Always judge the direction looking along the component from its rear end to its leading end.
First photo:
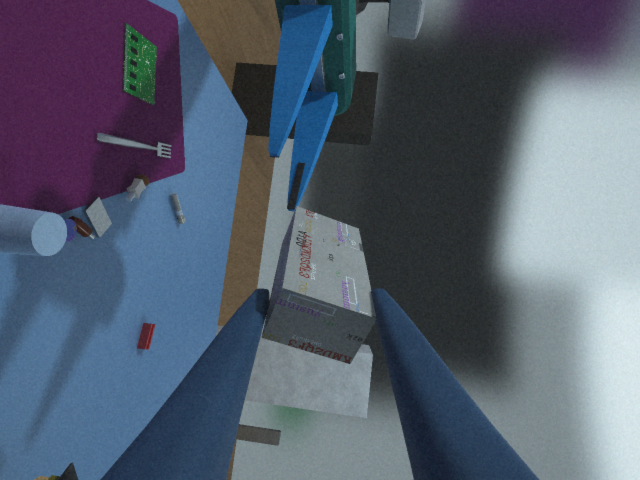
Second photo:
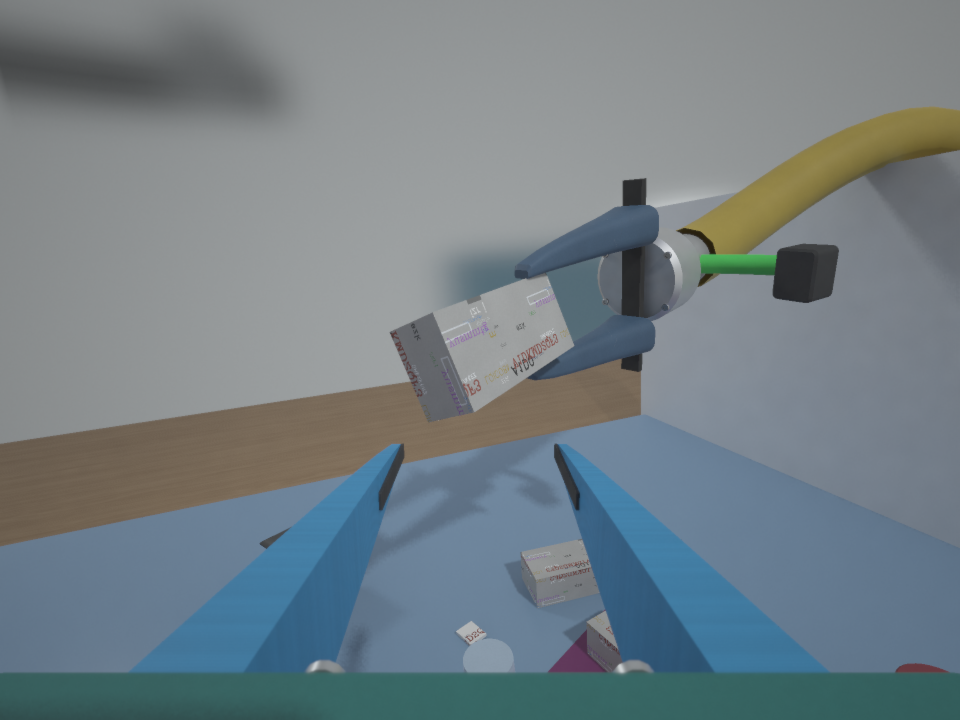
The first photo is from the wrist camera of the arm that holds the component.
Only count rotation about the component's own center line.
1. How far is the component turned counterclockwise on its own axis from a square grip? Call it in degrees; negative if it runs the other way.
-21

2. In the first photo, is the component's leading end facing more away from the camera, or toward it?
away
